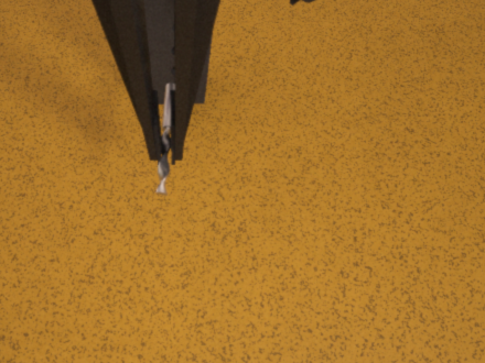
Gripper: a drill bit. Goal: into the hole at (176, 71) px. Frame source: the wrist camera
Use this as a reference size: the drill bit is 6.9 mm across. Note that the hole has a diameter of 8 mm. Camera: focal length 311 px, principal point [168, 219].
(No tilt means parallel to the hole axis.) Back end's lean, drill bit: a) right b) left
b
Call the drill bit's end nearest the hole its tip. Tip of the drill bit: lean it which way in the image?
Left
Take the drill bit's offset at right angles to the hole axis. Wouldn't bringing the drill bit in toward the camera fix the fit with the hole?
No
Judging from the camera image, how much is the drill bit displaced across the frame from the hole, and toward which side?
3.7 mm toward the left
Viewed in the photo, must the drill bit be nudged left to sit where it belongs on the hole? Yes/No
No
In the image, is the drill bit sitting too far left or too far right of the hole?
Left
